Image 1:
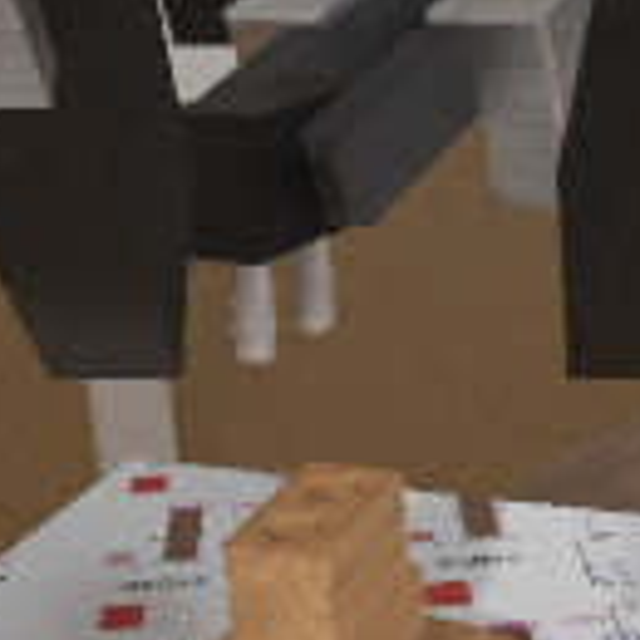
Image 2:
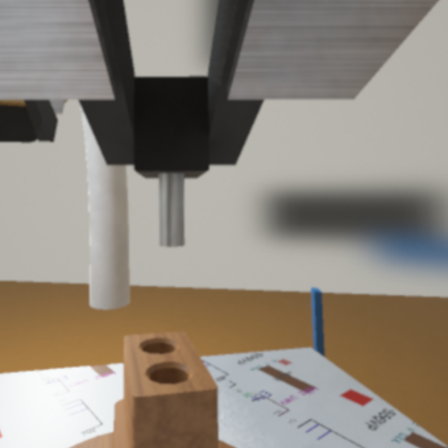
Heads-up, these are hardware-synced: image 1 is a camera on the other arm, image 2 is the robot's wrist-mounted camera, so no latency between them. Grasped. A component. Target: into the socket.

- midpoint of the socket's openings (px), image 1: [315, 506]
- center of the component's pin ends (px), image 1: [287, 340]
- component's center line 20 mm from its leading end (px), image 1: [274, 178]
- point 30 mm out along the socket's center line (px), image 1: [297, 276]
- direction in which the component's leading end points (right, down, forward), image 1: [0.06, 0.94, 0.33]
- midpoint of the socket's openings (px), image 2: [163, 357]
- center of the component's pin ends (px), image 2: [171, 241]
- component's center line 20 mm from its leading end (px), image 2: [171, 142]
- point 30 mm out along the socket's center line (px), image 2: [163, 201]
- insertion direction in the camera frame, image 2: [0.00, 0.99, -0.10]
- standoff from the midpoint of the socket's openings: 22.0 mm
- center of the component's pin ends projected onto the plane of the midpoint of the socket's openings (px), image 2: [172, 356]
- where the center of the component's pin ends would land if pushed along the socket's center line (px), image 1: [301, 506]
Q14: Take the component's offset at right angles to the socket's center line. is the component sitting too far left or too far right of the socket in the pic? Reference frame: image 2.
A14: too far right
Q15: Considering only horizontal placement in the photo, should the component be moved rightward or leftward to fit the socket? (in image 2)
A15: It should be moved leftward.
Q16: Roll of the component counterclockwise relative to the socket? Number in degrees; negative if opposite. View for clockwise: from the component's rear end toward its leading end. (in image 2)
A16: -10
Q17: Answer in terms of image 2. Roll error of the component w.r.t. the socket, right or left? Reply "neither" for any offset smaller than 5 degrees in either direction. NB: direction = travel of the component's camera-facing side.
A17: left
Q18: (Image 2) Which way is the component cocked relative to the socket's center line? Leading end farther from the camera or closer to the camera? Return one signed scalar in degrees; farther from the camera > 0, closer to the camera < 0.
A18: 0
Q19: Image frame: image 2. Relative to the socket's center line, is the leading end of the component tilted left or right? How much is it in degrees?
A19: 0 degrees
